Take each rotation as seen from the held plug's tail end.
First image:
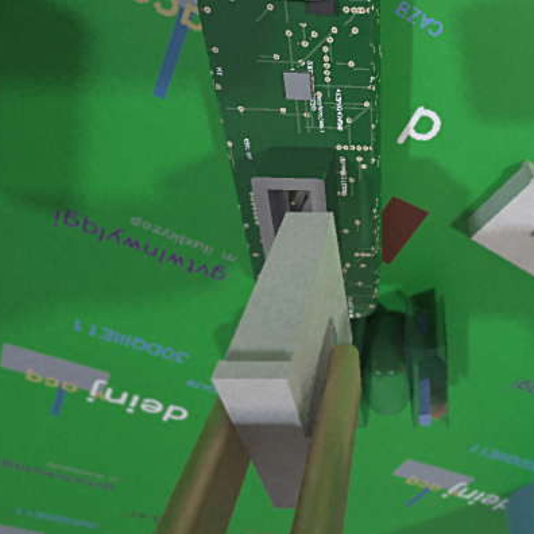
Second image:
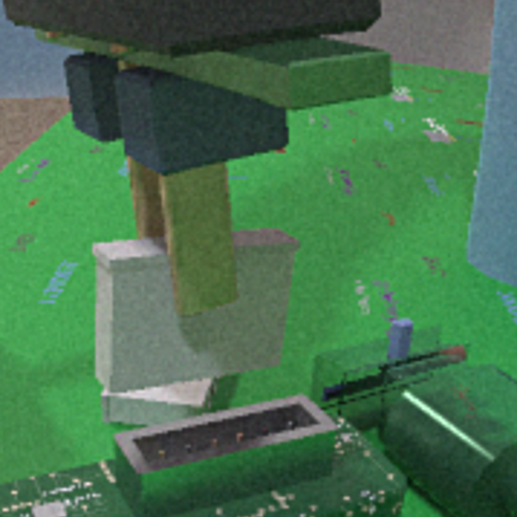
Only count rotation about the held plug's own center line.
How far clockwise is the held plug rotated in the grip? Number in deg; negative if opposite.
-0.1
